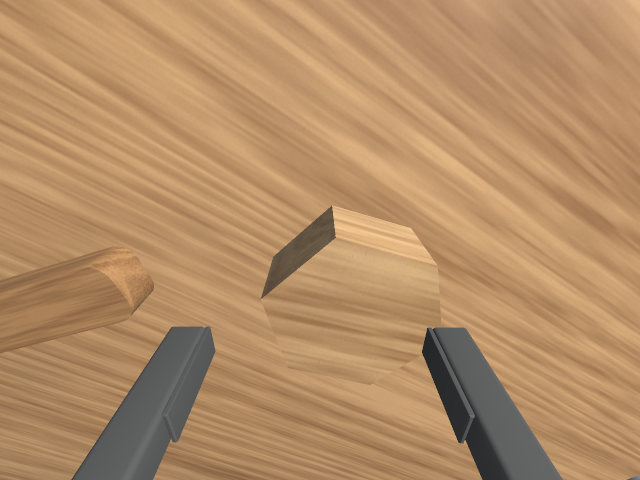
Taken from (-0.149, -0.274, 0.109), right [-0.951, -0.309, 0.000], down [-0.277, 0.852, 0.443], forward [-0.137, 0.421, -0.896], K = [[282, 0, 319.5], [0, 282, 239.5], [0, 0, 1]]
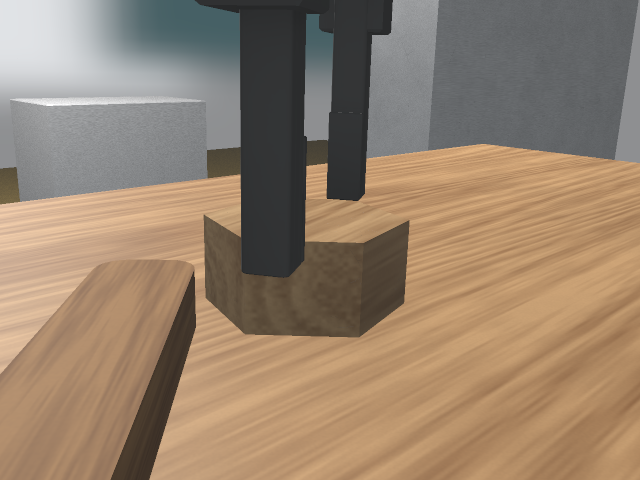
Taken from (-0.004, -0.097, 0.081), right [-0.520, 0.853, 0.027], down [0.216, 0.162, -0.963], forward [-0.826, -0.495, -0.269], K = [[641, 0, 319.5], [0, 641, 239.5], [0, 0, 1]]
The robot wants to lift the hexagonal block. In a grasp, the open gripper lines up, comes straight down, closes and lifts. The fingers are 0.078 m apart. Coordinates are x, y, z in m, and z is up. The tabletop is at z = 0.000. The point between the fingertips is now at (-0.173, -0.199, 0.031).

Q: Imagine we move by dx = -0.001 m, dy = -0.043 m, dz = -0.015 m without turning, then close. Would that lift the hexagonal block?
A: No.

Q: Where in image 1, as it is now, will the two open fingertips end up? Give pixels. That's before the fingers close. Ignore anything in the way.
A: (249, 221) and (471, 222)

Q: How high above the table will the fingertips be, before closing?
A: 0.017 m
